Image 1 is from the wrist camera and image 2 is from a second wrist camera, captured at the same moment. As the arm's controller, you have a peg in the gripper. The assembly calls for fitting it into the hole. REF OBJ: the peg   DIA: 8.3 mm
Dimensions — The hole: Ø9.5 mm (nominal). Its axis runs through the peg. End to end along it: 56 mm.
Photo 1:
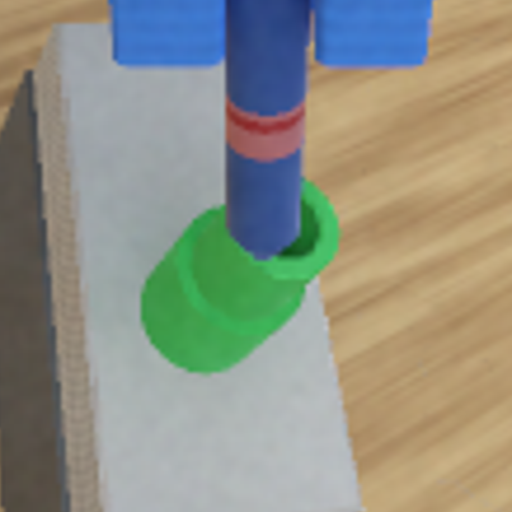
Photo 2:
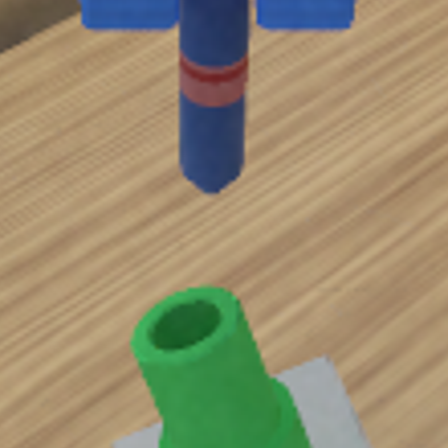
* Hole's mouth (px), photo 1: [286, 222]
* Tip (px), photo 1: [262, 253]
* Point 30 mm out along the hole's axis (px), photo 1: [386, 120]
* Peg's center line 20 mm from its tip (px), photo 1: [265, 126]
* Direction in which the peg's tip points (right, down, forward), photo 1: [0.00, 0.79, 0.62]
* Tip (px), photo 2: [211, 189]
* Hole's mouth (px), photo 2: [185, 322]
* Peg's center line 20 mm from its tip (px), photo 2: [213, 77]
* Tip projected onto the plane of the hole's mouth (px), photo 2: [238, 262]
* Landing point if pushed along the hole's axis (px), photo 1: [229, 287]
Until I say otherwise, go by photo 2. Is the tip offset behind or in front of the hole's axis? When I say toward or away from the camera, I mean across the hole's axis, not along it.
Behind
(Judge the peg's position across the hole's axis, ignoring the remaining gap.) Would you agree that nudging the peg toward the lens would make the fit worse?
No
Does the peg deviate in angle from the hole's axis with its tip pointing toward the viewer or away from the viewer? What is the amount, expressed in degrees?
23 degrees away
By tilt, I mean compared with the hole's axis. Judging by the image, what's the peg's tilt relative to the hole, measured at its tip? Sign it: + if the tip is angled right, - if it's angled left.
-14°
